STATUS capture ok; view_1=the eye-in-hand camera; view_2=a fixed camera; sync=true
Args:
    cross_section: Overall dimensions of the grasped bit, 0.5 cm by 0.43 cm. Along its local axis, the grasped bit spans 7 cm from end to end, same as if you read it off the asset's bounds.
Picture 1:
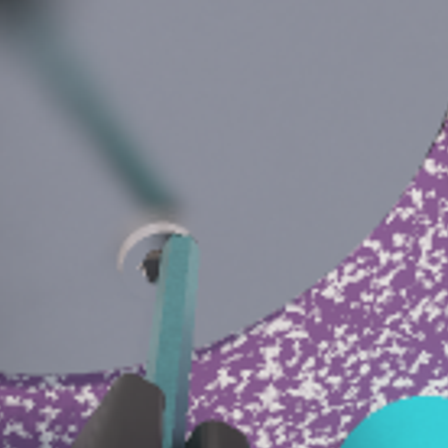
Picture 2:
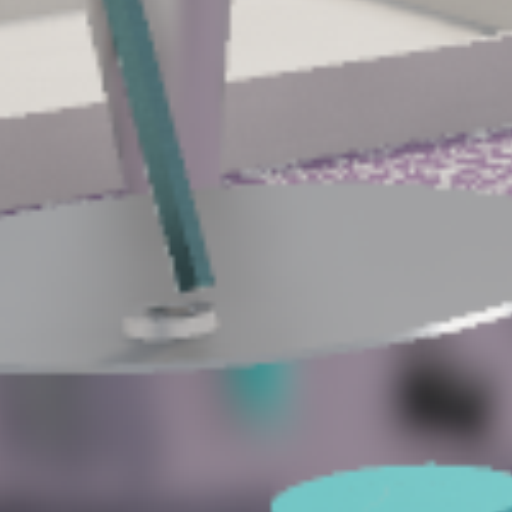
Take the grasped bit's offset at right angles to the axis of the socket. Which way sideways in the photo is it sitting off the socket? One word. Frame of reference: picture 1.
right
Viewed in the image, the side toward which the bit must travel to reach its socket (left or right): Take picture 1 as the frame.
Left
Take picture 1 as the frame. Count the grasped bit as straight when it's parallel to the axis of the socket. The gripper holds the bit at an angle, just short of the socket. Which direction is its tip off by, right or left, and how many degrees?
Right, 11 degrees
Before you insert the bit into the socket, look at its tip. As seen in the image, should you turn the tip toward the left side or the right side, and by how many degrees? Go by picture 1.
The left side, 11 degrees
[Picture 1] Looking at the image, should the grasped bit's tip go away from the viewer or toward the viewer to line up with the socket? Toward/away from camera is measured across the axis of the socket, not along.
away
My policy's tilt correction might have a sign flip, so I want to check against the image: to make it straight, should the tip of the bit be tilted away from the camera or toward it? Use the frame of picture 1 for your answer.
The tip should be tilted toward the camera.
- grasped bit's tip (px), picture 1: [181, 249]
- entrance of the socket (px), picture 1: [161, 266]
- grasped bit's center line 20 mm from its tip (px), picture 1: [174, 313]
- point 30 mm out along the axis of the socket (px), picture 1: [215, 404]
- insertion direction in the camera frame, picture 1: [-0.29, -0.56, 0.78]
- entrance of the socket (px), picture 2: [169, 310]
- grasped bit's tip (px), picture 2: [196, 289]
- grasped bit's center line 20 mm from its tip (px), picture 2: [153, 124]
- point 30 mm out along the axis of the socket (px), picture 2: [149, 56]
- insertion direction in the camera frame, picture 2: [0.09, 0.93, 0.35]
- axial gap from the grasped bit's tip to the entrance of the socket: 1.7 mm
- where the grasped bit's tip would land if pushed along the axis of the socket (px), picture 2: [197, 303]
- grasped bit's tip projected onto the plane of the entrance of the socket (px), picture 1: [178, 242]
